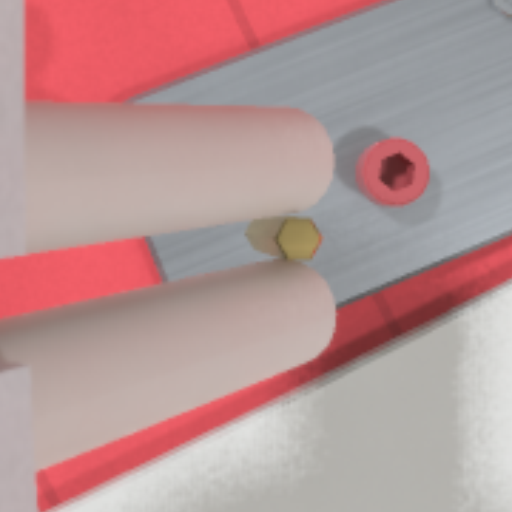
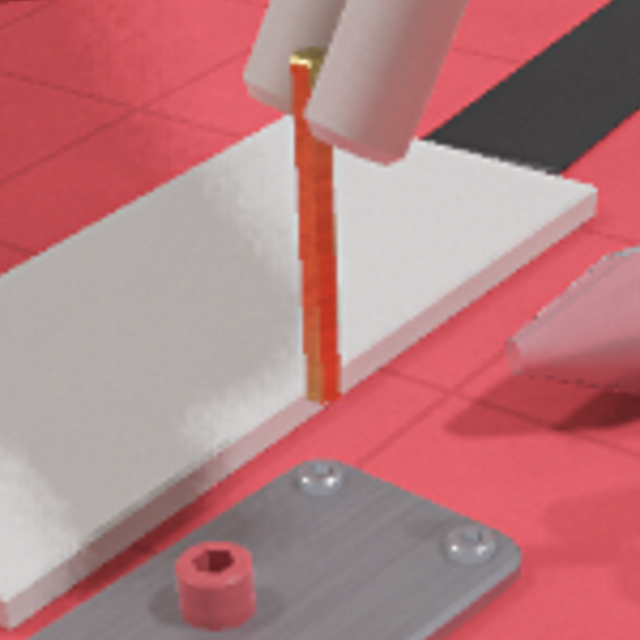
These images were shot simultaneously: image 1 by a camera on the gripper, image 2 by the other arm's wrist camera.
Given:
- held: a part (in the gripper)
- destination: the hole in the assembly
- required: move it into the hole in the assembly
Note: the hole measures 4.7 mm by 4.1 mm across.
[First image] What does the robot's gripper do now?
Twist the part 21° counterclockwise, as seen from its back end. Move the part 17 mm right and 7 mm toward the top of the picture. Then slide it straight in.
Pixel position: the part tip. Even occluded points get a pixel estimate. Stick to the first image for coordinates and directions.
(263, 233)
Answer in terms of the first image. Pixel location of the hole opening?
(397, 172)
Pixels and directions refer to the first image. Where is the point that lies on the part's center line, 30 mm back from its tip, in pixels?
(292, 237)
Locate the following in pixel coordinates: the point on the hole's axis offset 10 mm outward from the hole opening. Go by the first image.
(414, 169)
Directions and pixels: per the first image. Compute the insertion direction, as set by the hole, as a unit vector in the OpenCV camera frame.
[-0.26, 0.06, 0.96]
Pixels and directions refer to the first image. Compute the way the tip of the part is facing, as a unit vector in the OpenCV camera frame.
[-0.24, 0.06, 0.97]
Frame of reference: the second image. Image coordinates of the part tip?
(323, 396)
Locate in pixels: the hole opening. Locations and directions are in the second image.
(213, 561)
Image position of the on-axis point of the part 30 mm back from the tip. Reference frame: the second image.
(312, 111)
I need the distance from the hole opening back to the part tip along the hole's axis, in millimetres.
11 mm
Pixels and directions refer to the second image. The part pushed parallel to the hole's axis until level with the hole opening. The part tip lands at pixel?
(328, 483)
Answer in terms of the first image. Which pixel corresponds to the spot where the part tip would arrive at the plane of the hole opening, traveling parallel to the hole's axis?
(254, 231)
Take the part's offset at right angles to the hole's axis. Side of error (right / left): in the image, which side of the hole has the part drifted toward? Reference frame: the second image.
Right
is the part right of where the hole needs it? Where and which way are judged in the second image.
yes
